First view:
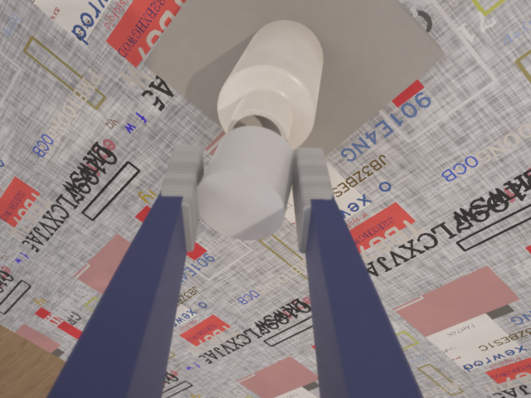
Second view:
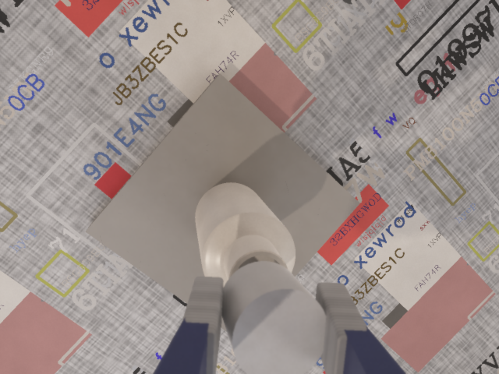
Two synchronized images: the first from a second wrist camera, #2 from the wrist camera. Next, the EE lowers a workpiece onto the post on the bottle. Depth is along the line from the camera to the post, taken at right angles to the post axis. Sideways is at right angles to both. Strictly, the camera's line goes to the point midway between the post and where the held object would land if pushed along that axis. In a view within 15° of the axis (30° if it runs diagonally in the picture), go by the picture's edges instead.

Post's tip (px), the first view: (256, 138)
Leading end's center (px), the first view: (256, 160)
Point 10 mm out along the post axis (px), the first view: (251, 151)
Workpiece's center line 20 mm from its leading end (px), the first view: (242, 198)
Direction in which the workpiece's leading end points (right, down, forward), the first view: [0.19, -0.64, 0.74]
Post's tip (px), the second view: (259, 279)
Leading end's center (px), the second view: (260, 300)
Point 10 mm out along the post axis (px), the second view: (265, 291)
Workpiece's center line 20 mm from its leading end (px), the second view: (277, 328)
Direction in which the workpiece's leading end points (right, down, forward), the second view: [-0.21, -0.13, 0.97]
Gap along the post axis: 16 mm
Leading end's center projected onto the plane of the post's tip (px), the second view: (252, 280)
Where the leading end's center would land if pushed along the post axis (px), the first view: (263, 138)

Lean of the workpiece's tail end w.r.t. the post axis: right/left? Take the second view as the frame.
Right

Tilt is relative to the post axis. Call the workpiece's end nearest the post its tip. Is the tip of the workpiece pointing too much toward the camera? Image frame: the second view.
No

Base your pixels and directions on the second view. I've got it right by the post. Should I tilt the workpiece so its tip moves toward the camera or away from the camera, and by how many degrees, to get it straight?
Tip toward the camera, 3°

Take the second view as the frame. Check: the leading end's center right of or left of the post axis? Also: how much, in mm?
Left, 3 mm

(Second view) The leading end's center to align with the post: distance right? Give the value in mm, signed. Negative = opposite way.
3

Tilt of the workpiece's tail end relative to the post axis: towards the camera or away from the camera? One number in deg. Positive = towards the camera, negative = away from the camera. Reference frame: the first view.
-4

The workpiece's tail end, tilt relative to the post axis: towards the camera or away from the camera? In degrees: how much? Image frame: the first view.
Away, 4°
